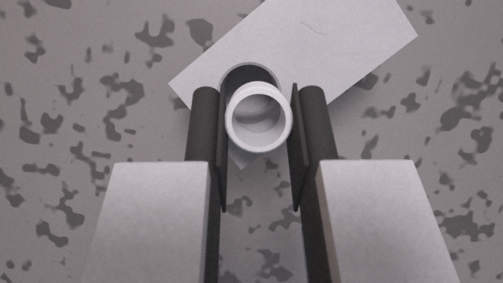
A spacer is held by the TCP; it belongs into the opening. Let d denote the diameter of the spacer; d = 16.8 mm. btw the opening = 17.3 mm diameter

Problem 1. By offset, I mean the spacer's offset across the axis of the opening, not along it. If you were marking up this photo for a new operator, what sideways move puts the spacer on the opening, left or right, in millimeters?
Left, 2.4 mm
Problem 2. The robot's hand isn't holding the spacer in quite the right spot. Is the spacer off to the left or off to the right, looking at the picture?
It's off to the right.
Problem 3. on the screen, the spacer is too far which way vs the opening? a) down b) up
a
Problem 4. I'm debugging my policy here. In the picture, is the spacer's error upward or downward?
Downward
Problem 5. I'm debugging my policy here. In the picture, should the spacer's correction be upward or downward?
Upward
